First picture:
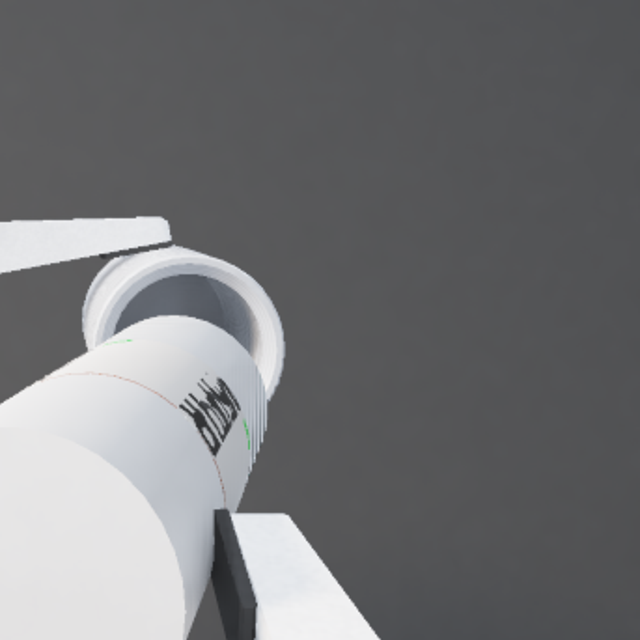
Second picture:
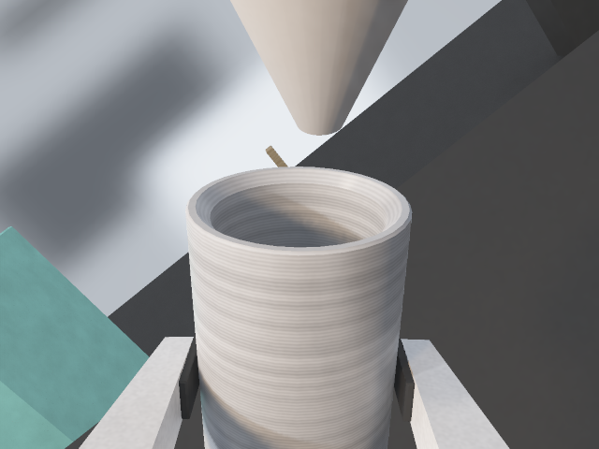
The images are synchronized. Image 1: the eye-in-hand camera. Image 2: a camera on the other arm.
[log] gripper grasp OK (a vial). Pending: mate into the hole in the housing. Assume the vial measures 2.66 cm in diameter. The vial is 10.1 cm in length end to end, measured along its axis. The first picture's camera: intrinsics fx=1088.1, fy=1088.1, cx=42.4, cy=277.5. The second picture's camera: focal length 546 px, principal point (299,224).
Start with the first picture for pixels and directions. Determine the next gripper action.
Swing the vial's rear end 16 degrees right, pivoting on its tip. Move the vial 2.9 mm toward the top of the picture. Then guide it straight in.

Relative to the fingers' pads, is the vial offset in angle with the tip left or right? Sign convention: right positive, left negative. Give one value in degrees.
16

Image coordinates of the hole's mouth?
(188,351)

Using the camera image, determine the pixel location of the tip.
(198,378)

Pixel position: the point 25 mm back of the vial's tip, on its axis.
(173,407)

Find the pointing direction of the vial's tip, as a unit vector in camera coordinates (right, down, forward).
[0.28, -0.08, 0.96]

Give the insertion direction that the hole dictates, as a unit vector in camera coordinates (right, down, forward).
[0.00, -0.07, 1.00]

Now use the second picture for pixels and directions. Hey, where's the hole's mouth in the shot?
(298,201)

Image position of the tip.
(319,123)

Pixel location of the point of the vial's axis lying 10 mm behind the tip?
(319,56)

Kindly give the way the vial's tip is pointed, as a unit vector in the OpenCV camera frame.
[0.03, 0.76, 0.65]

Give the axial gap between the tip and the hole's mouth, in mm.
12.3 mm

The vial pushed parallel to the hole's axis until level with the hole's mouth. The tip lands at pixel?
(317,202)

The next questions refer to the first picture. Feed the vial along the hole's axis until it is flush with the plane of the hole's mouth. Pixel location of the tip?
(188,367)
